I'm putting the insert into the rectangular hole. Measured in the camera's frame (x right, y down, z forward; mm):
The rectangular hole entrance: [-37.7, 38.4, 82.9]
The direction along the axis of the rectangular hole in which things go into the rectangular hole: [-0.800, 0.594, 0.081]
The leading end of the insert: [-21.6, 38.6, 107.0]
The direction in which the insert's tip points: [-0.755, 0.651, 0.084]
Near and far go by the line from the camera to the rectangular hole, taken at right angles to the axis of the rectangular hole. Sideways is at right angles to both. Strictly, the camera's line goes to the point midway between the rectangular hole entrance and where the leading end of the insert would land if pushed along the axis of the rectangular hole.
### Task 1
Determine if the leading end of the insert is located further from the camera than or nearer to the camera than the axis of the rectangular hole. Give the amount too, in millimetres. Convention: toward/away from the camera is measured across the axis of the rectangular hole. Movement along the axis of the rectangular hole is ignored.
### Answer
26 mm further
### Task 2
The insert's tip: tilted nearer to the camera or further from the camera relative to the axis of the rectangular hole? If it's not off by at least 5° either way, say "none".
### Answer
none
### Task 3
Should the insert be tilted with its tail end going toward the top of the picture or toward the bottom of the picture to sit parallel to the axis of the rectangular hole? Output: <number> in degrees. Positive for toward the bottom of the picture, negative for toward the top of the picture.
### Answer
4
